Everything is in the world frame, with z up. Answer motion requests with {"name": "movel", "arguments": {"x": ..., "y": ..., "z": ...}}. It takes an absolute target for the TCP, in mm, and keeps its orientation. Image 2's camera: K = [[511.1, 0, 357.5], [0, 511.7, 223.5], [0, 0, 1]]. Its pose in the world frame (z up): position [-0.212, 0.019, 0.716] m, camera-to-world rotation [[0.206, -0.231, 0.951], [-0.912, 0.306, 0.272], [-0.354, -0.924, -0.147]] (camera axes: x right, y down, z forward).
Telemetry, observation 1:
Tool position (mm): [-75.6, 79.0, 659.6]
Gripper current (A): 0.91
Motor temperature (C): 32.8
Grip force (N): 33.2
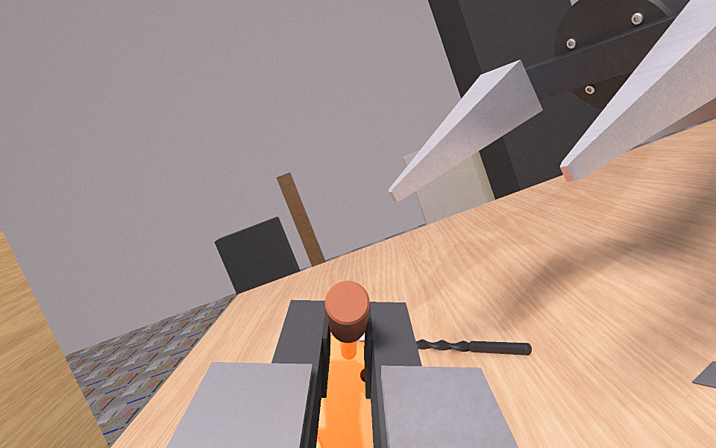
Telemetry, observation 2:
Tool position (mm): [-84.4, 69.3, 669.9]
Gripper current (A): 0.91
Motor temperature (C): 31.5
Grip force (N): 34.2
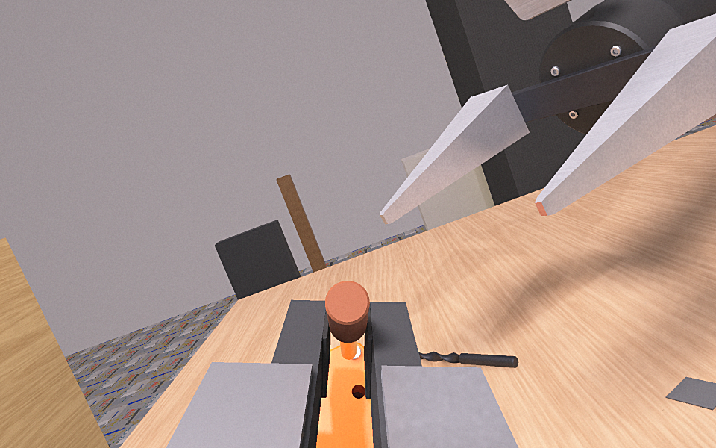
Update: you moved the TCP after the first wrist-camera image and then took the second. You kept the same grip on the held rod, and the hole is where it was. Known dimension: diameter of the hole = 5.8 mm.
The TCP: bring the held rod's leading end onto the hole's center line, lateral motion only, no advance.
{"name": "movel", "arguments": {"x": -87.7, "y": 66.3, "z": 663.0}}
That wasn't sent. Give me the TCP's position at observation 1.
[-75.6, 79.0, 659.6]
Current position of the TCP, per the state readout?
[-84.4, 69.3, 669.9]
